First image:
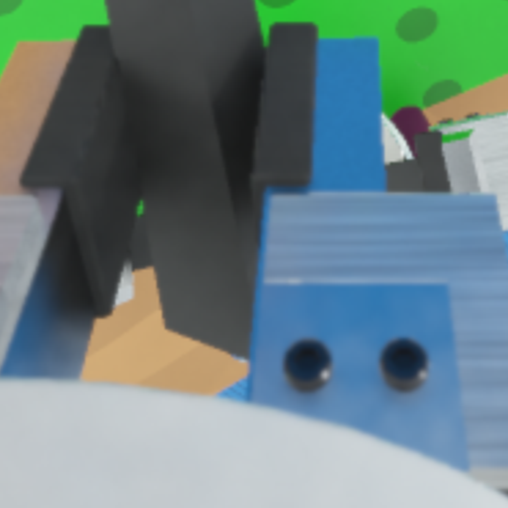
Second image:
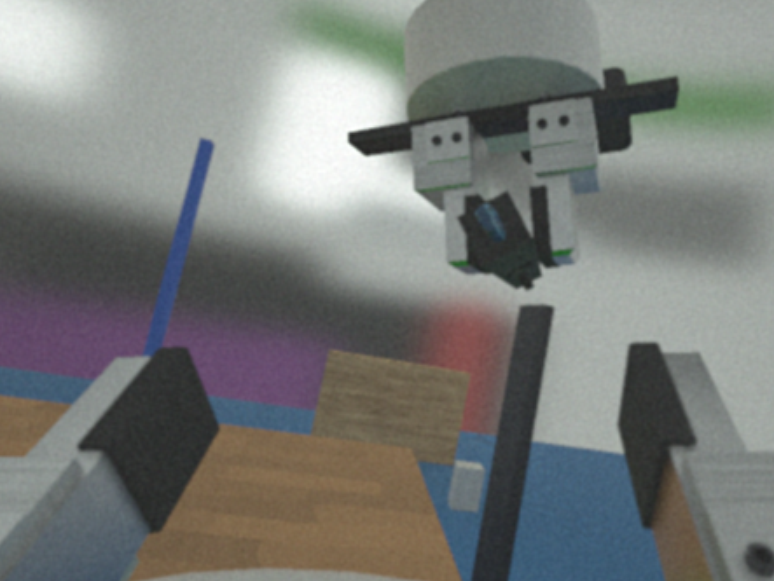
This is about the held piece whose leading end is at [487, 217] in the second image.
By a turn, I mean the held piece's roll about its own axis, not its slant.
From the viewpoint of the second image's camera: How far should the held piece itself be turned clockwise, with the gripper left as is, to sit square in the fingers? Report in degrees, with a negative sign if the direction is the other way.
22.9
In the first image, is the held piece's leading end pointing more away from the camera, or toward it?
away
